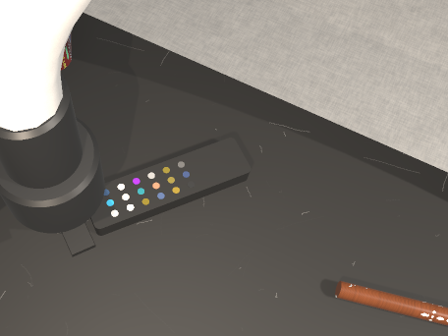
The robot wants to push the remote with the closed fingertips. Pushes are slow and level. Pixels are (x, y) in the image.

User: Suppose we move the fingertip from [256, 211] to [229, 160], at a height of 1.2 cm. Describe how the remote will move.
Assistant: It slides, and turns counterclockwise by about 15° (seen from above).
